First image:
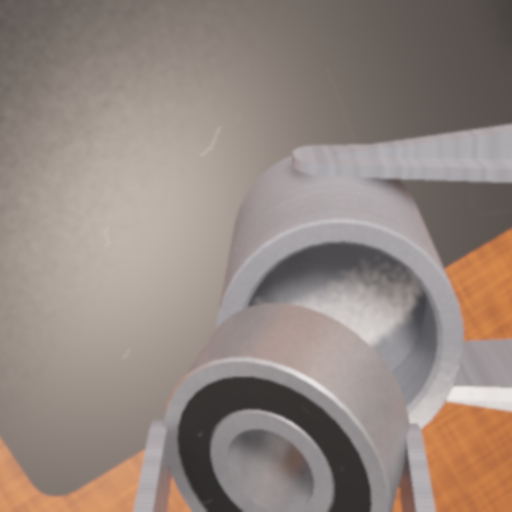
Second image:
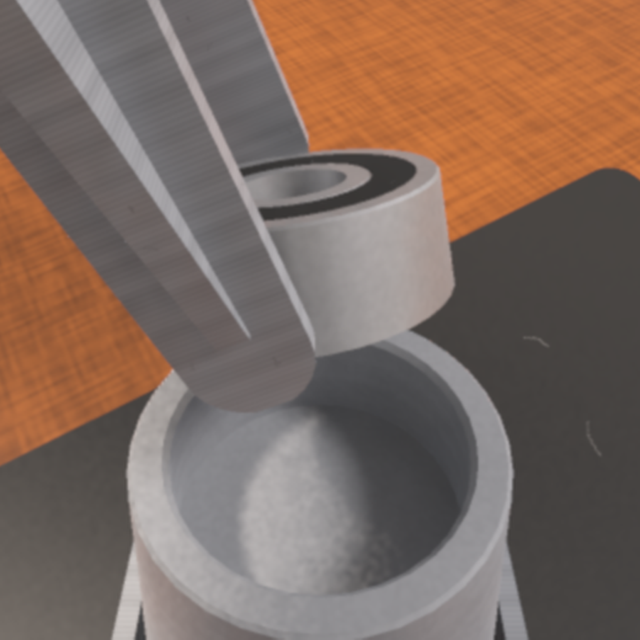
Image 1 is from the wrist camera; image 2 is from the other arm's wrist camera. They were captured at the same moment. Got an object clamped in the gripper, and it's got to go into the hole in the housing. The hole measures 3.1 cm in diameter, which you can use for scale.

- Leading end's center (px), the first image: [300, 404]
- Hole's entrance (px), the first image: [339, 341]
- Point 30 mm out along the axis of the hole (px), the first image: [356, 483]
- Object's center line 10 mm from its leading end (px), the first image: [274, 460]
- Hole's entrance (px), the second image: [320, 440]
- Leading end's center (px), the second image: [306, 293]
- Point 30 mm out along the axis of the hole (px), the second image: [320, 196]
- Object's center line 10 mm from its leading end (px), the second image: [293, 199]
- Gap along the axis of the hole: 13.7 mm
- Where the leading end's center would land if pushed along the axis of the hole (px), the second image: [306, 392]
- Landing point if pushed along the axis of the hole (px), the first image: [299, 348]
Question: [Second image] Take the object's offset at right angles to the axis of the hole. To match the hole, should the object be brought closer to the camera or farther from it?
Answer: Closer
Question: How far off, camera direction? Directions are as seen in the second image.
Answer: 6.3 mm too far from the camera.
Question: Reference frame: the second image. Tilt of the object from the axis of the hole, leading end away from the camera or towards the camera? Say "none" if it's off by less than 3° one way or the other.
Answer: Towards
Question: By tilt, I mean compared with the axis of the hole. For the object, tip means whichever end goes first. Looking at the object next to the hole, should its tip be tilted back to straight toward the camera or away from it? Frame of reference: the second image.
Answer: Its tip should be tilted back away from the camera.
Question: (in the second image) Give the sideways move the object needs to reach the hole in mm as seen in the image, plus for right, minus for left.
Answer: +1.4 mm
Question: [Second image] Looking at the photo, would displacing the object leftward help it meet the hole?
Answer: No
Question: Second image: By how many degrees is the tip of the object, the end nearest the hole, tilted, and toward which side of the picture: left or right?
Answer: 8° to the right
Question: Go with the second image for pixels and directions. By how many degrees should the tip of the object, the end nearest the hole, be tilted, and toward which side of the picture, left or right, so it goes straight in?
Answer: 8° to the left
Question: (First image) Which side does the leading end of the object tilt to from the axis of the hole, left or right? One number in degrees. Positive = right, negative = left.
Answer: +20
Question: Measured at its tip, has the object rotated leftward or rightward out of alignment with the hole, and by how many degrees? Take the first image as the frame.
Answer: Rightward, 20°
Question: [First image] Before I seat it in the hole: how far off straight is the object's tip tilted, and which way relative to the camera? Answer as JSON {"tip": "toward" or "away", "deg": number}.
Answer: {"tip": "toward", "deg": 6}
